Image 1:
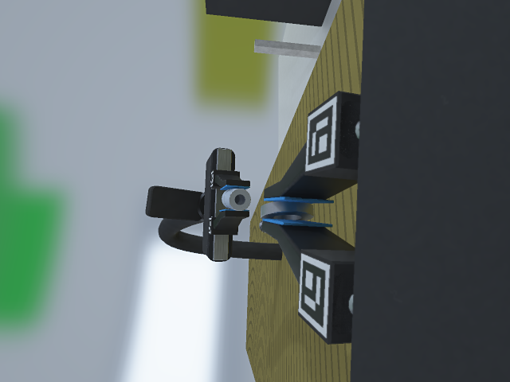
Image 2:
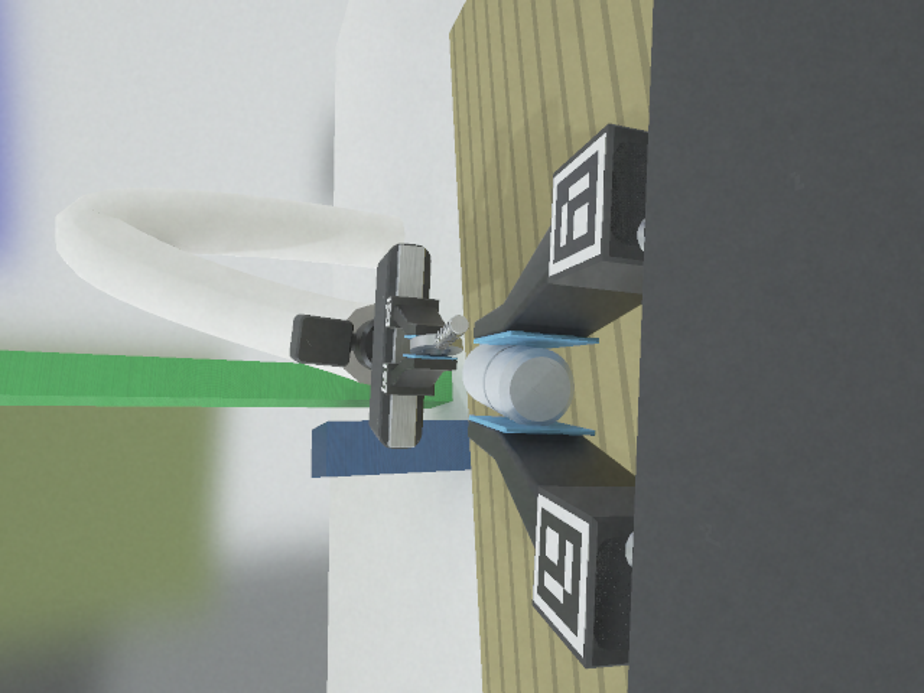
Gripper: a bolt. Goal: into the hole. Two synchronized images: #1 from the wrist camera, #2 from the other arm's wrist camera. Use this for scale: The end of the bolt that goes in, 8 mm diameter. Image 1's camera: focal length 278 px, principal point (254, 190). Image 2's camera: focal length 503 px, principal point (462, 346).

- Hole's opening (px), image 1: (240, 199)
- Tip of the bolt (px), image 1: (265, 226)
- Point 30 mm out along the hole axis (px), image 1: (250, 200)
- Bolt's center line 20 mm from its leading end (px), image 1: (276, 219)
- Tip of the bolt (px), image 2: (459, 324)
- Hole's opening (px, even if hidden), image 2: (492, 373)
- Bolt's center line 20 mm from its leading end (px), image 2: (445, 337)
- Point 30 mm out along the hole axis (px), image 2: (465, 364)
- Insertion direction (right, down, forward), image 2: [0.24, 0.05, -0.97]
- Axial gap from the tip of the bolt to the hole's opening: 55.4 mm
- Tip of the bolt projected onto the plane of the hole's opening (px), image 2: (505, 325)
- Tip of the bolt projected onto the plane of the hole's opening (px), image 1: (242, 217)
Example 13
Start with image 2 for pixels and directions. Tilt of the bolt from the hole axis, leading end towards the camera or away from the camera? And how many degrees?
1° away
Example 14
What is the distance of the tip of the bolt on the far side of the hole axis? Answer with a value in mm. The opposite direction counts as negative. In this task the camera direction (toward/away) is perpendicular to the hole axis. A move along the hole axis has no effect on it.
1.6
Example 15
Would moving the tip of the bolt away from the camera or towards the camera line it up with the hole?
Towards
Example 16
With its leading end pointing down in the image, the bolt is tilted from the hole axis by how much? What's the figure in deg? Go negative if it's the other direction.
-17
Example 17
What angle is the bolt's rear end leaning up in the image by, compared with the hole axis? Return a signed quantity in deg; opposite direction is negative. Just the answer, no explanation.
-17
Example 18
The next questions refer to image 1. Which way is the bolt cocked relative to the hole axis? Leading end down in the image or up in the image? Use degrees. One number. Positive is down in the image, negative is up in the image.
17
